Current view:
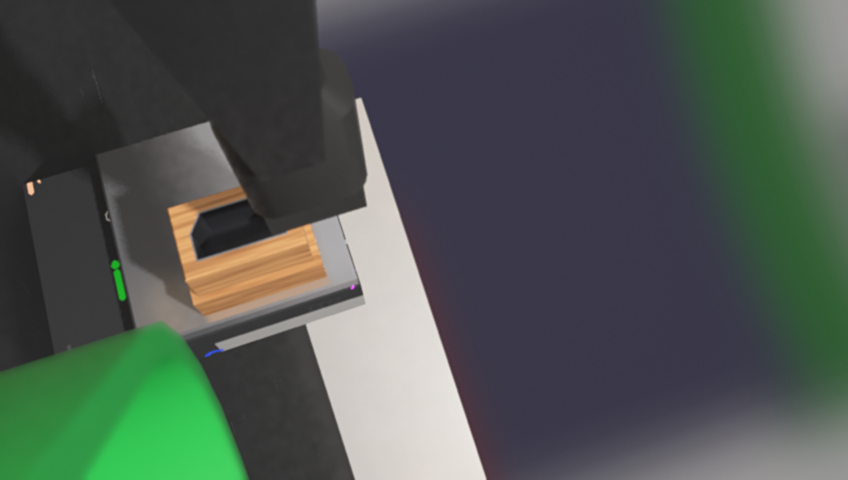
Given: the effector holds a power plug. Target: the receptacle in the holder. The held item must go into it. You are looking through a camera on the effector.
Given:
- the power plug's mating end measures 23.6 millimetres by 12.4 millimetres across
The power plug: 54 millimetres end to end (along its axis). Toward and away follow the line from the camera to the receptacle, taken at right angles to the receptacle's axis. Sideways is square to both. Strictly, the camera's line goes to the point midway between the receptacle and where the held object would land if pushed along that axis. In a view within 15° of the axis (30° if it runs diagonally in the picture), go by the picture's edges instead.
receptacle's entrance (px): (236, 224)
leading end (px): (313, 198)
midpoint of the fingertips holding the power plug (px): (277, 120)
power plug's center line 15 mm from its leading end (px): (304, 172)
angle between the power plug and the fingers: 0°
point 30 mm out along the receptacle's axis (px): (208, 177)
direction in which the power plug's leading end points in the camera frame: [0.00, 0.35, 0.94]
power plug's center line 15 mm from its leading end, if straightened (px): (305, 172)
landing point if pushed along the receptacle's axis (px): (322, 229)
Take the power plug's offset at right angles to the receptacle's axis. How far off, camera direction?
11.1 mm too close to the camera.
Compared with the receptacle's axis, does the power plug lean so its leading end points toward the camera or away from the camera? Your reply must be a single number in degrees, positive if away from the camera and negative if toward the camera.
0
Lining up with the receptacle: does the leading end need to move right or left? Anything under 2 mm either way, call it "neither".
left
